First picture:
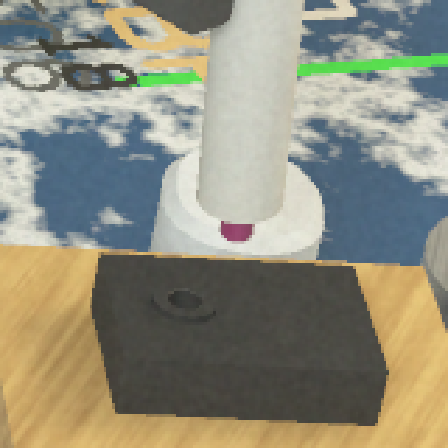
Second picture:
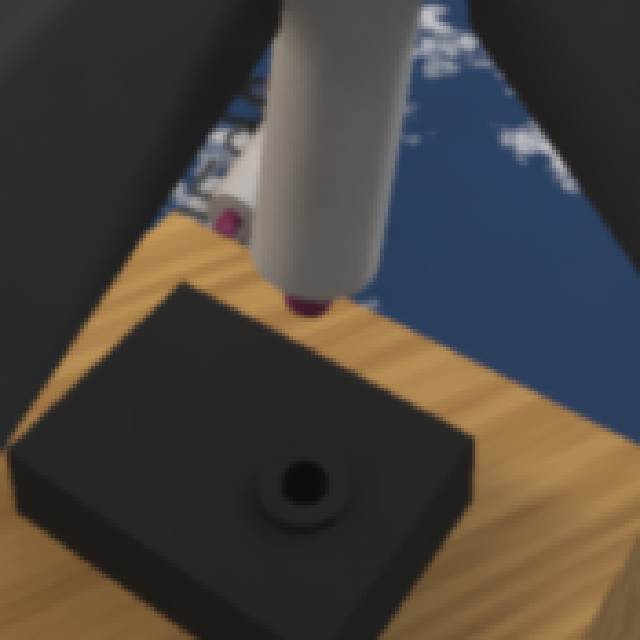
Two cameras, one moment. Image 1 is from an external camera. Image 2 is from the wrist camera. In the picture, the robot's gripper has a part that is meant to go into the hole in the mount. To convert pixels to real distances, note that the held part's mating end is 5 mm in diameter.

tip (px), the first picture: (236, 232)
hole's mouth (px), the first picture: (185, 299)
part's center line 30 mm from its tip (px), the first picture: (252, 67)
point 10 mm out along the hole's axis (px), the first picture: (195, 244)
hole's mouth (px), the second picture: (304, 482)
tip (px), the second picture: (307, 300)
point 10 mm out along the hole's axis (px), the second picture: (301, 413)
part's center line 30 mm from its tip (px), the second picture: (341, 61)
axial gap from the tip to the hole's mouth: 16.9 mm
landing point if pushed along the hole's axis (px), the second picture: (312, 416)
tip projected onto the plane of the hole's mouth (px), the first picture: (217, 326)
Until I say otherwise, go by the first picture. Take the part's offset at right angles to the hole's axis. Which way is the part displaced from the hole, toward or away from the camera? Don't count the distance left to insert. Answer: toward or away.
toward
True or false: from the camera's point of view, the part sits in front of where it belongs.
True
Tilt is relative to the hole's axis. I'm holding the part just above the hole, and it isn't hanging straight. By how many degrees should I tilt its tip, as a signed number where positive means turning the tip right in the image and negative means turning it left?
-5°
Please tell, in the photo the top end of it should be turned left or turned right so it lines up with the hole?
right
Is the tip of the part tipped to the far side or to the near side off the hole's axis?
far side
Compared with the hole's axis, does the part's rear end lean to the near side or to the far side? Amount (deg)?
near side, 6 deg
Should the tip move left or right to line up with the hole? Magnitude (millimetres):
left, 5.7 mm
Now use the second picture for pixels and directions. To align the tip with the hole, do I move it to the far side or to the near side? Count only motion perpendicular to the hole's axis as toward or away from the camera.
near side
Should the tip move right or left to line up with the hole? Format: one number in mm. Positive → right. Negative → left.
-1.1
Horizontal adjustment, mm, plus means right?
-1.1 mm
